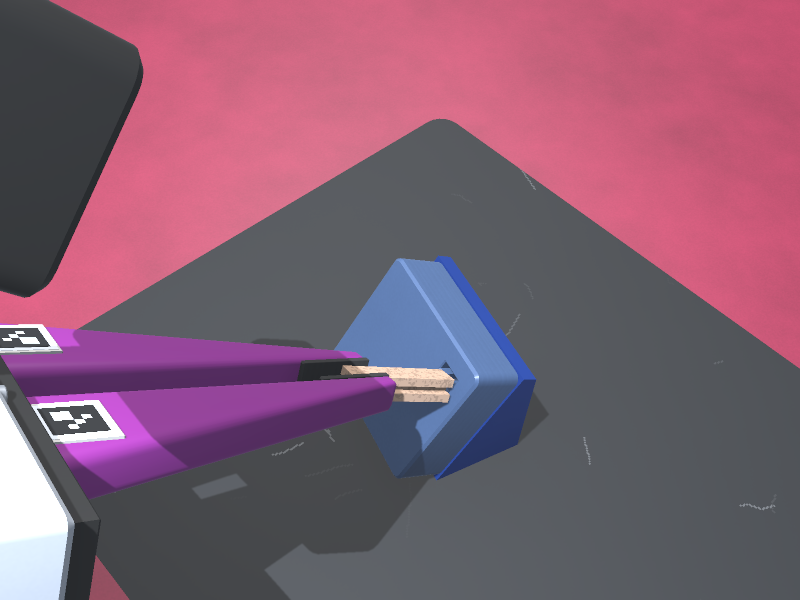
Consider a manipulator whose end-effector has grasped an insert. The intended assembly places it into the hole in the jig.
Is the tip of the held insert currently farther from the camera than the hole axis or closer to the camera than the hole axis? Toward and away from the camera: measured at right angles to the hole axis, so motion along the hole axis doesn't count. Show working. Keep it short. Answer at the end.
Tip at (444, 385), hole at (444, 379)
Gap along the axis ≈ 0.8 mm
Pushed straight in, it lands at (446, 385)
Its miss has a component of 1.9 px closer to the camera
Scale that way ≈ 2.25 px/mm
Offset = 1.9 / 2.25 = 0.8 mm
Answer: closer

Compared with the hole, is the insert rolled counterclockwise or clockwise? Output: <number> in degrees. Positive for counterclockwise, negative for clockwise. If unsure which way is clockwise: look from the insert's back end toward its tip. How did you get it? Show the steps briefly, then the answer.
Across its tip, its midline runs from (441, 396) to (447, 374)
Matched to the hole, that would run from (438, 393) to (450, 377)
So it's rolled about 24° counterclockwise
Answer: 24

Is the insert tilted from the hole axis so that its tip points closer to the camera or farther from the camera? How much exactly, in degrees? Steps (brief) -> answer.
Tip at (444, 385)
10 mm back along its center line: (418, 384)
If it were straight, that would be at (421, 386)
The difference has a component of 3.4 px farther from the camera
At about 2.24 px/mm, that's 3.4 / 2.24 = 1.5 mm
Its back end leans asin(1.5 / 10) = 9° that way, so its tip points closer to the camera
Answer: 9 degrees closer
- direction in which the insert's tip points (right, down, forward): [0.83, 0.07, 0.55]
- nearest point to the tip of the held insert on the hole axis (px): (442, 379)
